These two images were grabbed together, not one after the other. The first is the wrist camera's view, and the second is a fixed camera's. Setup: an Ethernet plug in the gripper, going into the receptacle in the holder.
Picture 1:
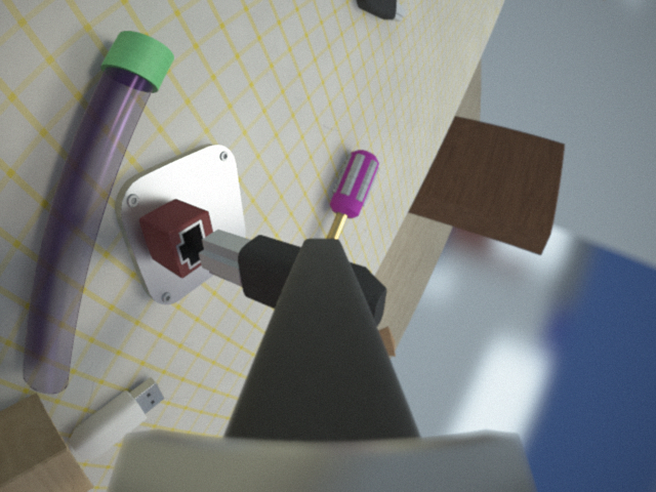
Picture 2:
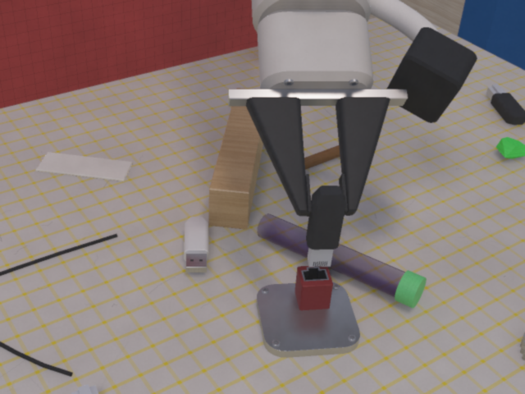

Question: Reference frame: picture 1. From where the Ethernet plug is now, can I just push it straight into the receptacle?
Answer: No. Tilt the Ethernet plug's tail end 4° toward the bottom of the picture and 4° nearer to the camera, pivoting on its leading end. Twist it 3° anticlockwise, as seen from its tail end. Move the Ethernet plug 0.8 mm toward the bottom of the picture and 0.9 mm further from the camera. Then slide it straight in.
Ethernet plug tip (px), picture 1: [212, 251]
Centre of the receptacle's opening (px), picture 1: [195, 244]
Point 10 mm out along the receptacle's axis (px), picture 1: [215, 255]
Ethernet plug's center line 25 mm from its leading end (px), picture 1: [283, 277]
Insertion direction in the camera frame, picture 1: [-0.82, -0.31, 0.47]
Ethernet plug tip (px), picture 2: [318, 262]
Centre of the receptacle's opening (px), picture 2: [315, 275]
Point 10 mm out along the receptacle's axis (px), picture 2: [316, 261]
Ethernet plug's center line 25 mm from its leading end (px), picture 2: [324, 228]
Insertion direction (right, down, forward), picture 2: [-0.05, 0.81, 0.59]
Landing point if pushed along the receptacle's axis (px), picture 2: [317, 275]
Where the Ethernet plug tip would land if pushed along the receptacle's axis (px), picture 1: [194, 241]
